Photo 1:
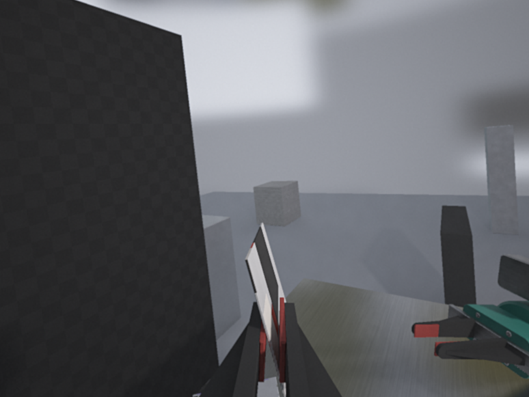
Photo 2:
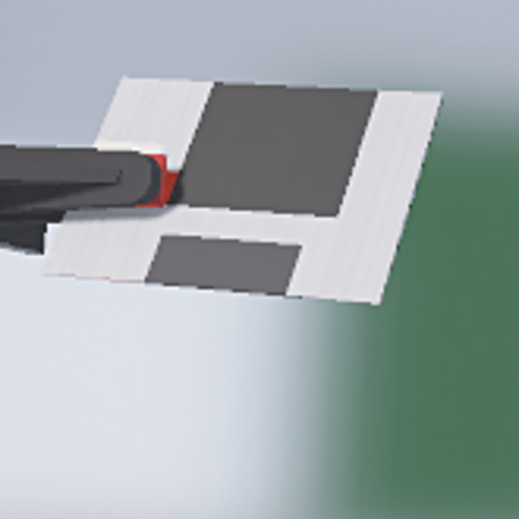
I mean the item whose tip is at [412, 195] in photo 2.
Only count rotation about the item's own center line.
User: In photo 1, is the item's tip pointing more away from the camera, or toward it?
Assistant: away
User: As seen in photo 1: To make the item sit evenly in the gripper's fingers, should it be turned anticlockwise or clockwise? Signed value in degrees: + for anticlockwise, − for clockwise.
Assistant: -18
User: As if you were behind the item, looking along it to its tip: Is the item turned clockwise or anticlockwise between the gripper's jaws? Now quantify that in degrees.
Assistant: 18 deg anticlockwise
